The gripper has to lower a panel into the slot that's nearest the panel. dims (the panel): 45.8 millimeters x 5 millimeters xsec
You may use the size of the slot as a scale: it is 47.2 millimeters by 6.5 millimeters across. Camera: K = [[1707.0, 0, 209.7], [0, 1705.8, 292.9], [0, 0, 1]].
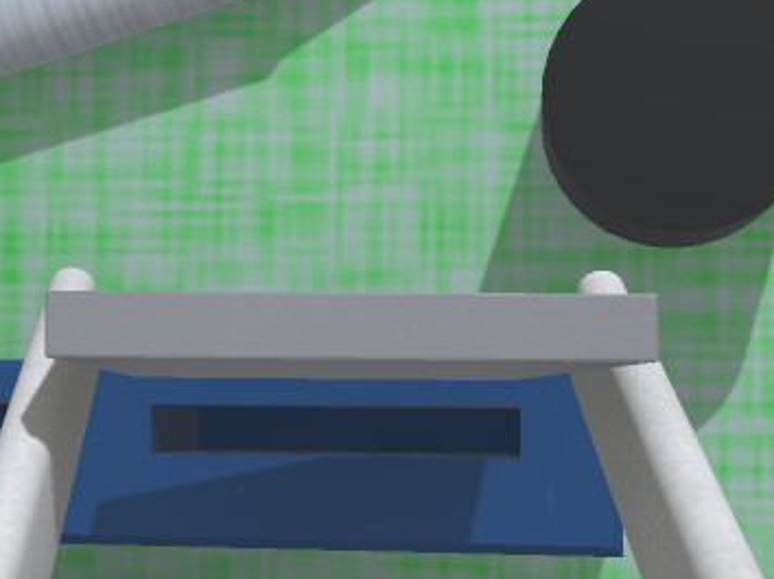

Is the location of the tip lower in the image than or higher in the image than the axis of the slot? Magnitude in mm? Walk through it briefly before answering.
Tip at x=322, y=358, slot at x=331, y=430
Gap along the axis ≈ 10.2 mm
Pushed straight in, it lands at x=332, y=360
Its miss has a component of 69.7 px toward the top of the picture
Scale that way ≈ 7.84 px/mm
Offset = 69.7 / 7.84 = 8.9 mm
=> 8.9 mm higher
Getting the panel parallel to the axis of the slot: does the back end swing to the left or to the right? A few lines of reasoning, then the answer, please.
Tip at x=322, y=358
50 mm back along its center line: x=336, y=342
If it were straight, that would be at x=257, y=338
The difference has a component of 78.1 px to the right
At about 10.65 px/mm, that's 78.1 / 10.65 = 7.3 mm
Its back end leans asin(7.3 / 50) = 8° that way, so its tip points to the left
=> left
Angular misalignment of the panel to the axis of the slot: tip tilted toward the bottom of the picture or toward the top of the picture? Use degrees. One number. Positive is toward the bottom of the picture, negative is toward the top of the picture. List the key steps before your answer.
Tip at x=322, y=358
50 mm back along its center line: x=336, y=342
If it were straight, that would be at x=257, y=338
The difference has a component of 3.9 px toward the bottom of the picture
At about 10.72 px/mm, that's 3.9 / 10.72 = 0.4 mm
Its back end leans asin(0.4 / 50) = 0° that way
=> 0
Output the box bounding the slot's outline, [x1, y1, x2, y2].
[150, 403, 520, 458]
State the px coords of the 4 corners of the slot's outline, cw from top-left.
x=151, y=403, x=519, y=406, x=520, y=458, x=150, y=453
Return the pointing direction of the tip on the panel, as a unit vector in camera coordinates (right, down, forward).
[0.04, 0.07, 1.00]
